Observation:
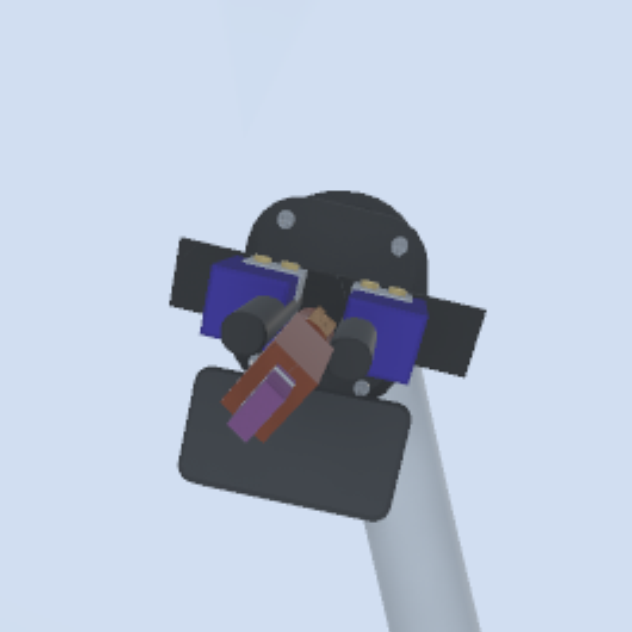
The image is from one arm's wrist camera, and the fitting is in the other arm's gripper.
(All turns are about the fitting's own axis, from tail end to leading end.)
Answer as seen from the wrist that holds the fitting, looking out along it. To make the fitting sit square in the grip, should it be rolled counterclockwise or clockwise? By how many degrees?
30° clockwise
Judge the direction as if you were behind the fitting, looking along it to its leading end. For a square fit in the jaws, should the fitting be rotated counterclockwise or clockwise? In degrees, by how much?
30° clockwise
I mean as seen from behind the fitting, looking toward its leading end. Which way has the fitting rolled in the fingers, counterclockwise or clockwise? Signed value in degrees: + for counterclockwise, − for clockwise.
30
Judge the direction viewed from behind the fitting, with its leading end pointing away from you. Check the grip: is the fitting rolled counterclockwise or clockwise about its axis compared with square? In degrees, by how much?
30° counterclockwise
